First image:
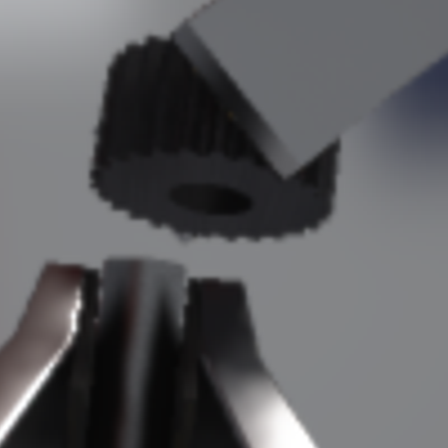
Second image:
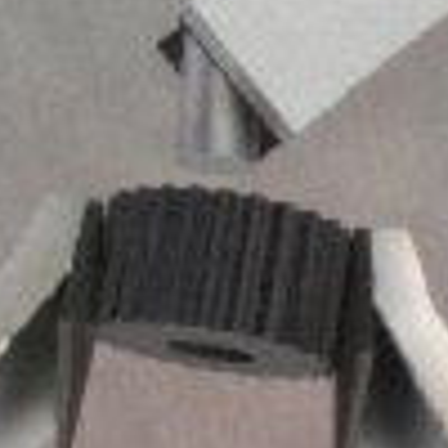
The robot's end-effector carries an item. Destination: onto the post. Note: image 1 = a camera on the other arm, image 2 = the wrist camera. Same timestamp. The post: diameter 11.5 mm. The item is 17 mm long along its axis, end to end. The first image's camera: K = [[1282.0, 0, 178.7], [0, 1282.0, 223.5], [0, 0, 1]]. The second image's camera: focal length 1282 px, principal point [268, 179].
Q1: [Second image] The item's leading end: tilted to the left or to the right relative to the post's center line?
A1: Right
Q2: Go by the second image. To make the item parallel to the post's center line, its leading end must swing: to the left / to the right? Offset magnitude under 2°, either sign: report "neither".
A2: Left
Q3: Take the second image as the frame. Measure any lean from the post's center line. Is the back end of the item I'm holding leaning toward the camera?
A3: Yes.
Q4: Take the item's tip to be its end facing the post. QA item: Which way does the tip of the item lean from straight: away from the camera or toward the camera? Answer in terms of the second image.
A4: The tip leans 5° away from the camera.
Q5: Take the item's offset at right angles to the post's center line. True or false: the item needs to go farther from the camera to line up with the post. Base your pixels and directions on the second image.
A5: True
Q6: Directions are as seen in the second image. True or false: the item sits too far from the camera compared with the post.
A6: False
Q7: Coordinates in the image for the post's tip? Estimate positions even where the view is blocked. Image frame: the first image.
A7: [145, 265]
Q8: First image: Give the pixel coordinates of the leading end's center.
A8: [210, 199]
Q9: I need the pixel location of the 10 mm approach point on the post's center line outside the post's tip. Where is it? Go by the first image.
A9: [152, 194]
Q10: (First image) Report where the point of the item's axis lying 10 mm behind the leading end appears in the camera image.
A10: [219, 133]
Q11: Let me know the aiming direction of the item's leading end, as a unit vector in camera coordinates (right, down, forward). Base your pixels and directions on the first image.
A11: [-0.14, 0.93, -0.33]
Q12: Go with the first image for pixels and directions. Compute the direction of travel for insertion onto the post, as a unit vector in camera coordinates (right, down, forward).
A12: [-0.09, 0.97, -0.21]
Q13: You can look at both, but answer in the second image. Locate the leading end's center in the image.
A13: [232, 225]
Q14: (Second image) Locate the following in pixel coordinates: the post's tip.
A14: [216, 164]
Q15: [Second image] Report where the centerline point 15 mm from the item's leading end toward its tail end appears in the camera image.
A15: [213, 335]
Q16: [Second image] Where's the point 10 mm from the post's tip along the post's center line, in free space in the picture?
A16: [211, 234]
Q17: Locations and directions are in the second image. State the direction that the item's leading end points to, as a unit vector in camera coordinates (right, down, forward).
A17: [0.15, -0.94, 0.30]
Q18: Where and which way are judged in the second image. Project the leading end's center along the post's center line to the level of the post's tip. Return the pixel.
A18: [236, 153]
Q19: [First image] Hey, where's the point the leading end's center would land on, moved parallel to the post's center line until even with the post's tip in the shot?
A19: [204, 270]
